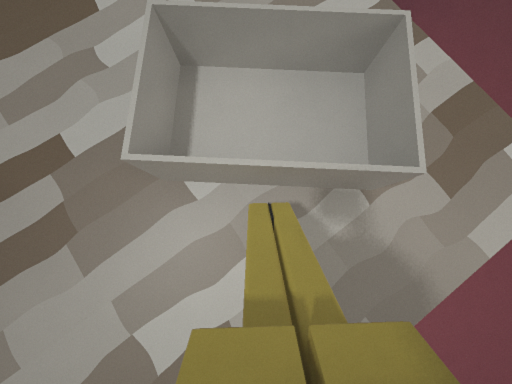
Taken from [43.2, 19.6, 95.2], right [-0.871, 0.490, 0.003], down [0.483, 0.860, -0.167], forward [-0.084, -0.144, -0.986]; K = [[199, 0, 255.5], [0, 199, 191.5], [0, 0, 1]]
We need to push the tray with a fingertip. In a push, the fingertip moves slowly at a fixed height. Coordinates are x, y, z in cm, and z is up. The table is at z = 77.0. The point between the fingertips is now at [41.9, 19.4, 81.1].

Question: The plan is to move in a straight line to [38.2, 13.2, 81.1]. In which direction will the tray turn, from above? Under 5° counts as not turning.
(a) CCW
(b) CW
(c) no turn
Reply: c
